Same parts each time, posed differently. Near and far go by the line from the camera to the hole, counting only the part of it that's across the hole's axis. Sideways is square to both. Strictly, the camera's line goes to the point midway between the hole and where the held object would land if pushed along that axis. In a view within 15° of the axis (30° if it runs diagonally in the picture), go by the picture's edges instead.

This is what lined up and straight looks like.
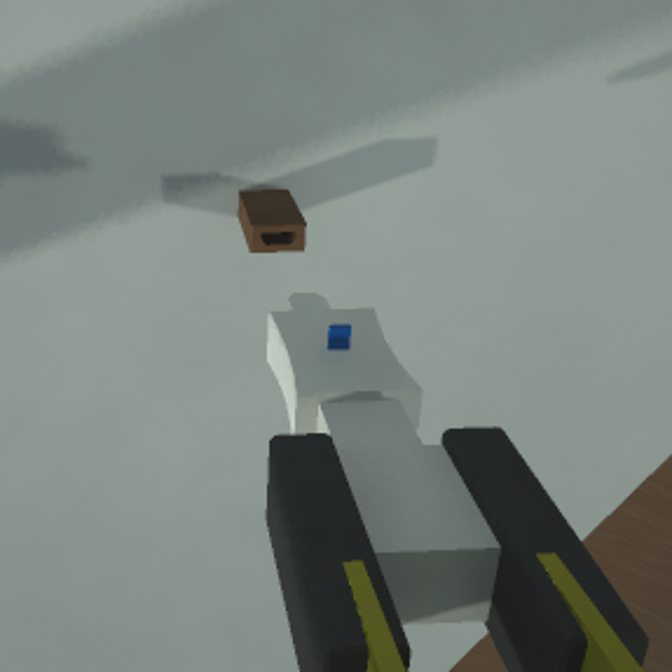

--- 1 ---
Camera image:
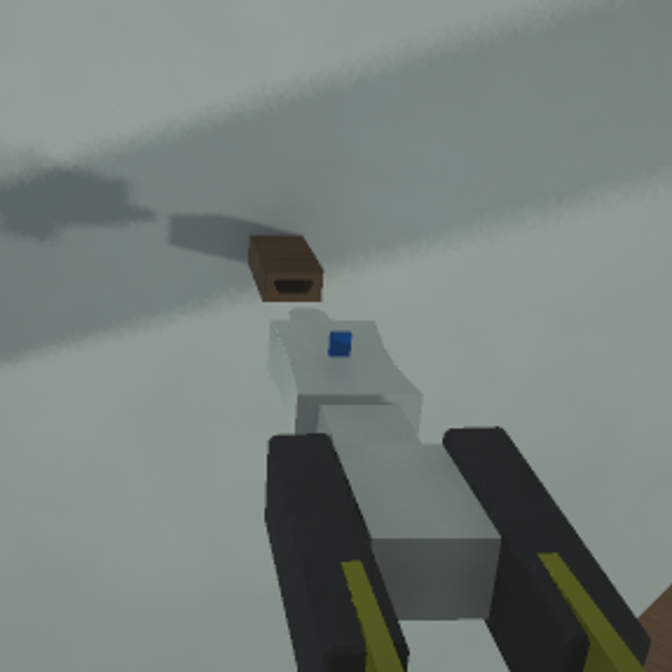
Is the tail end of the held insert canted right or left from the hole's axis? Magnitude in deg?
0°
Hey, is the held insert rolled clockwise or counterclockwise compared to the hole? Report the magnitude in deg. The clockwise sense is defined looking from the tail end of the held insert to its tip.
0°
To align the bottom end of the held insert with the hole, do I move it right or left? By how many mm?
0 mm
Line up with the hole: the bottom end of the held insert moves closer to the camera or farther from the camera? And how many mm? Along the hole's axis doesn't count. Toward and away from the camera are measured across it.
0 mm
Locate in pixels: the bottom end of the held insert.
x=303, y=310
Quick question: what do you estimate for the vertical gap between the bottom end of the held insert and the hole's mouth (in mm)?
11 mm

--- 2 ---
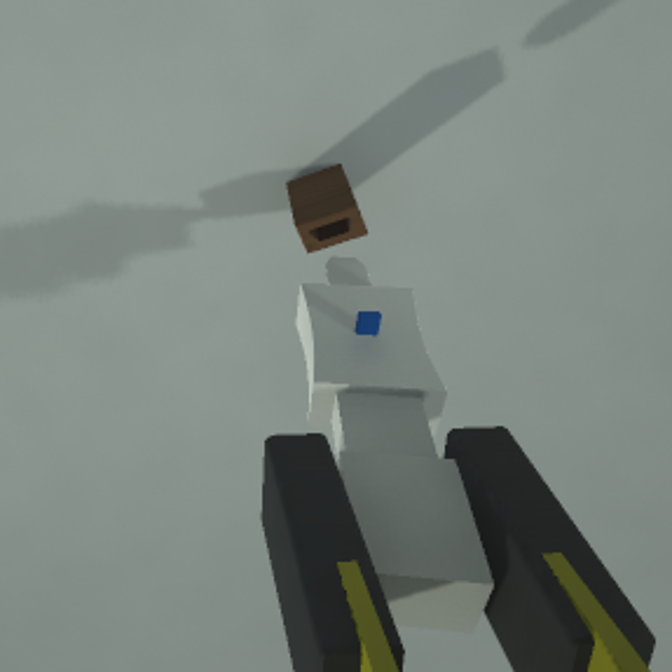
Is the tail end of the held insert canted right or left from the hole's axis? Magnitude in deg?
left, 3°
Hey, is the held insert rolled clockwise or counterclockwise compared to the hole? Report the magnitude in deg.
clockwise, 24°
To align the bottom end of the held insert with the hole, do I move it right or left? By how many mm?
left, 1 mm
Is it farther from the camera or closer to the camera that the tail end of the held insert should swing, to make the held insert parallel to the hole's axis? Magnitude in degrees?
closer, 8°
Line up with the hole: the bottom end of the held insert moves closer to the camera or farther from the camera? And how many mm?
closer, 4 mm
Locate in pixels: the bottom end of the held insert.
x=342, y=259
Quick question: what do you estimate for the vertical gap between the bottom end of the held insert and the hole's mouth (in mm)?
7 mm

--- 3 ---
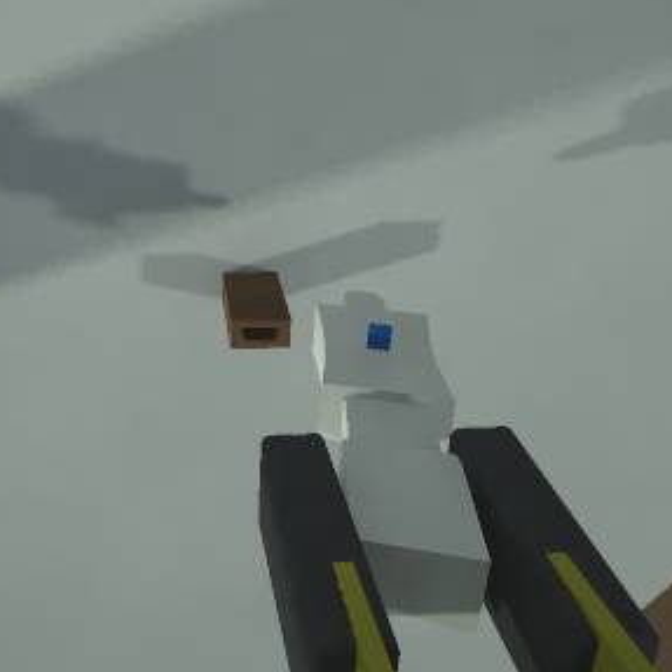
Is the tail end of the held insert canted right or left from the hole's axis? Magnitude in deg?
left, 10°
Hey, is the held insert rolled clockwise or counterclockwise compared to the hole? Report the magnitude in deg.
0°
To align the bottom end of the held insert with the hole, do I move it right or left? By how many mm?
left, 26 mm
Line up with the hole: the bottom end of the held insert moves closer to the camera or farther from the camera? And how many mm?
farther, 8 mm
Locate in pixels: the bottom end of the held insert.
x=361, y=294
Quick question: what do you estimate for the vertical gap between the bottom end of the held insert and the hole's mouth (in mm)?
7 mm

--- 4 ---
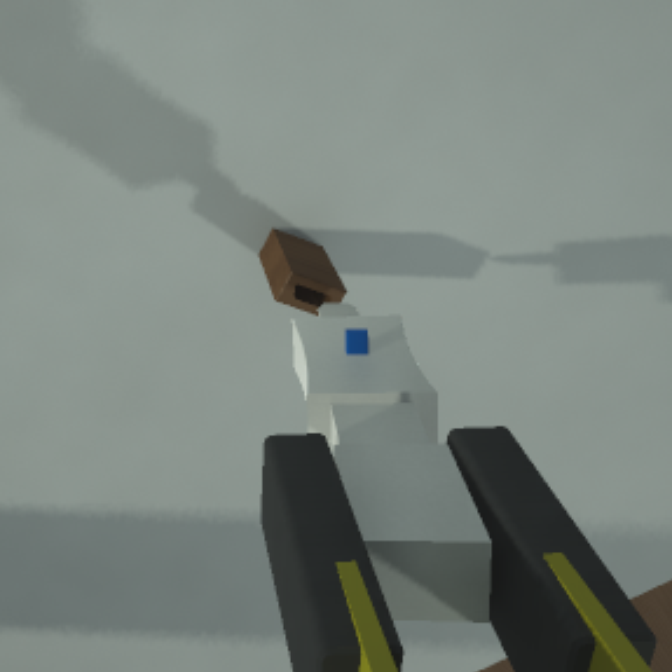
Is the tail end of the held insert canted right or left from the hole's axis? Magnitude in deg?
left, 5°
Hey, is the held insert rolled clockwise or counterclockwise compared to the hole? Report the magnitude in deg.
counterclockwise, 28°
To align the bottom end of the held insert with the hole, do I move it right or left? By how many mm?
left, 4 mm
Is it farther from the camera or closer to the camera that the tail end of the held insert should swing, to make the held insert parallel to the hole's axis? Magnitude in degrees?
farther, 6°
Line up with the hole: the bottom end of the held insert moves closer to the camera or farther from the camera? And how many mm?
closer, 2 mm
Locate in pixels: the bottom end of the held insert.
x=335, y=306
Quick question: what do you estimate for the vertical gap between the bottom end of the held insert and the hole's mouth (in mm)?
3 mm

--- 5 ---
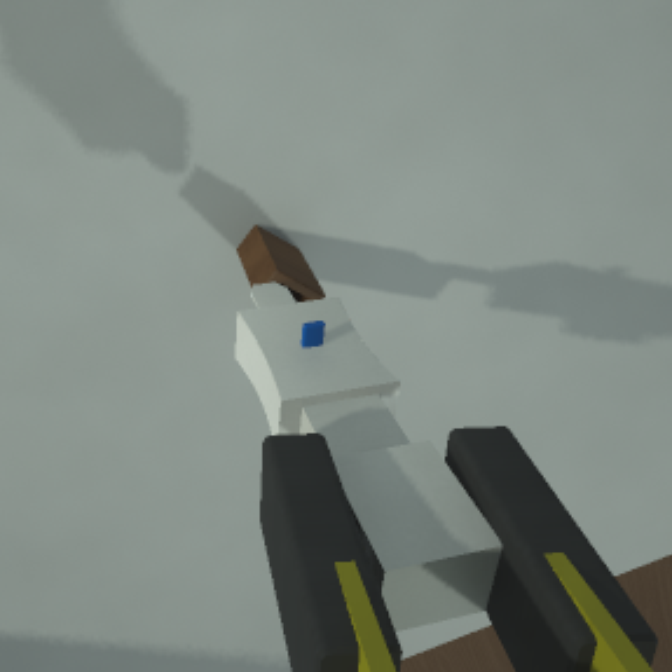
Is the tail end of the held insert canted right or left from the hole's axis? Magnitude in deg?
right, 4°
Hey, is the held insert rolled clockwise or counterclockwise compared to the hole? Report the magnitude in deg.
counterclockwise, 34°
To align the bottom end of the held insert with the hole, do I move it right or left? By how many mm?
right, 5 mm
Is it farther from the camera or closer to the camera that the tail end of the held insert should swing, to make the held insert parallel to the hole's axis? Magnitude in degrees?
closer, 5°
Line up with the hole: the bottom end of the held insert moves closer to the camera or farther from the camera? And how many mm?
farther, 8 mm
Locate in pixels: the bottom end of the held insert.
x=263, y=286
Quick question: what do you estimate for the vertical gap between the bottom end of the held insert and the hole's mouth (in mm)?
2 mm

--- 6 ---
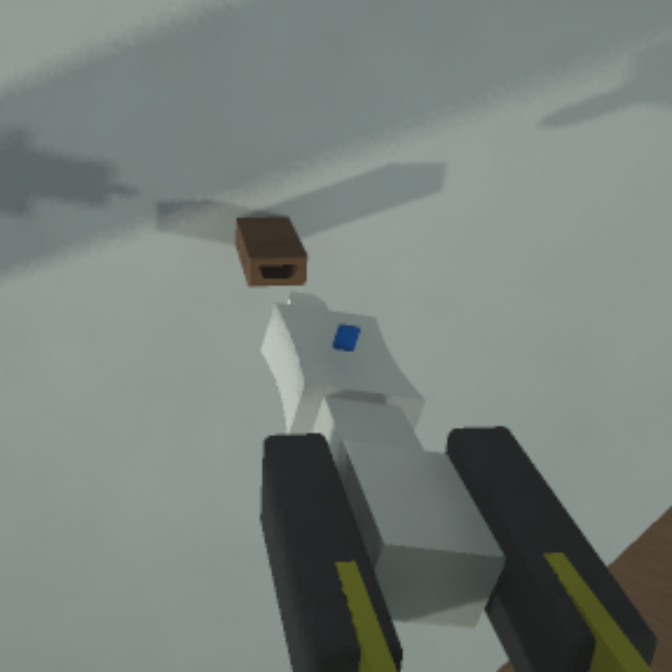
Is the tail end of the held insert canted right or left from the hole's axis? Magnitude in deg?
0°
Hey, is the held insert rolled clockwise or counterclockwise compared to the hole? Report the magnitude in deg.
clockwise, 12°
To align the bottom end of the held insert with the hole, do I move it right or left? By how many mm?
left, 3 mm
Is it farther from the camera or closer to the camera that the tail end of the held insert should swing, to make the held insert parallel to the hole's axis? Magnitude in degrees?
0°
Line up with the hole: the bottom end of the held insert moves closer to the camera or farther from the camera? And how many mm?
farther, 2 mm
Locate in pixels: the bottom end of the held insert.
x=301, y=295
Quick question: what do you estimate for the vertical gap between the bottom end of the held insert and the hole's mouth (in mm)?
15 mm

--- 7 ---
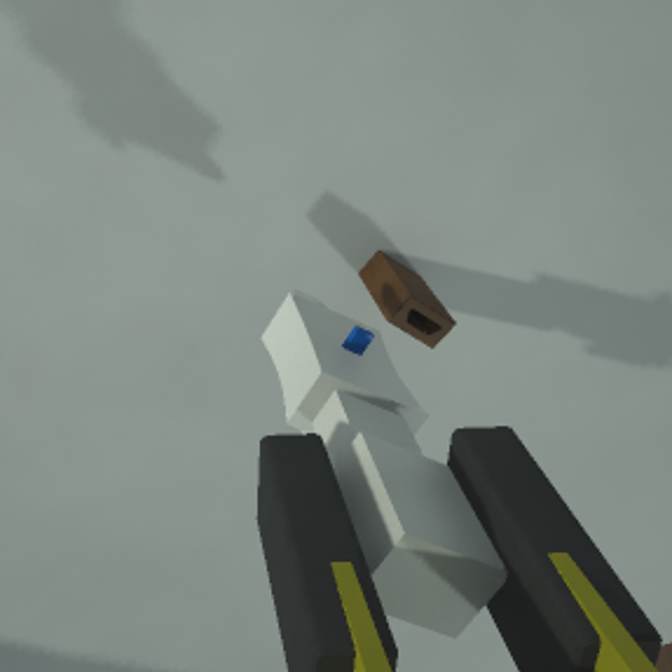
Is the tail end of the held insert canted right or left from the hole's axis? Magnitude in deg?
0°
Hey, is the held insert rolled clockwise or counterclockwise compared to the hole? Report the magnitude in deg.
counterclockwise, 8°
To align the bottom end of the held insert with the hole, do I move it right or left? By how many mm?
right, 21 mm
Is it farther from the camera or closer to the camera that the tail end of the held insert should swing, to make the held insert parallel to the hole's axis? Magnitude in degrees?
0°
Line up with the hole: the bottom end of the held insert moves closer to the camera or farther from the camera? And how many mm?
farther, 24 mm
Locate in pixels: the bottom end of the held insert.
x=303, y=295
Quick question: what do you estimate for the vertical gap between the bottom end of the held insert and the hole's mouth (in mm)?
2 mm
